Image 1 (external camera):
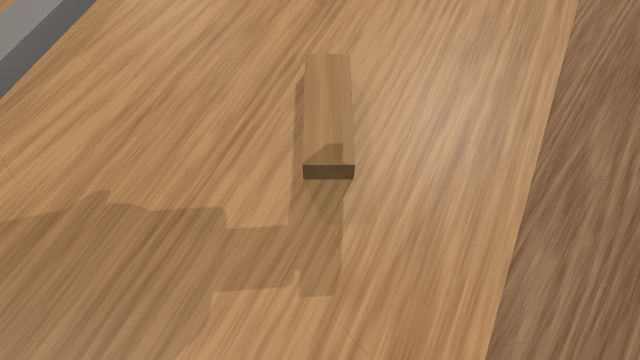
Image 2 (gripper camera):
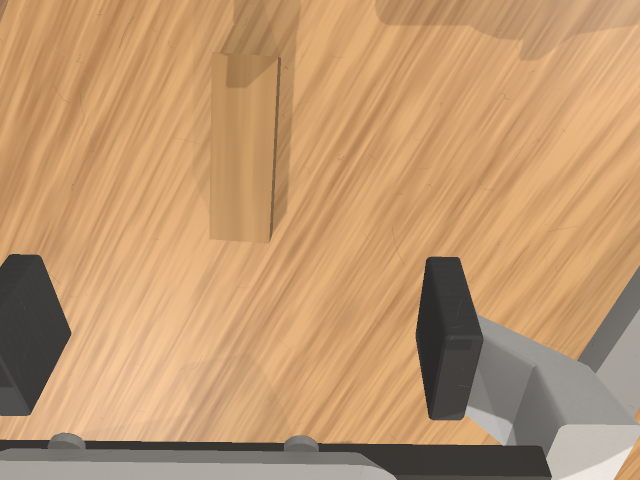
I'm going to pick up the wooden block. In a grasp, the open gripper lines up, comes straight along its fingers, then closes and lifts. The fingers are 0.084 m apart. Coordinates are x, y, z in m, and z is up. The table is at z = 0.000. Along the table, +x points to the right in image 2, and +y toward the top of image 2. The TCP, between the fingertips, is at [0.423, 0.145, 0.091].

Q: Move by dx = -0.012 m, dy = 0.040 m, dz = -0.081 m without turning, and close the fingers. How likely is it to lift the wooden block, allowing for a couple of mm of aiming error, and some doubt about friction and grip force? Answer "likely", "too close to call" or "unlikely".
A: likely

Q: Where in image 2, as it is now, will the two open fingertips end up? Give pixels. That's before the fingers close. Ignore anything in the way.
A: [117, 101] and [356, 102]
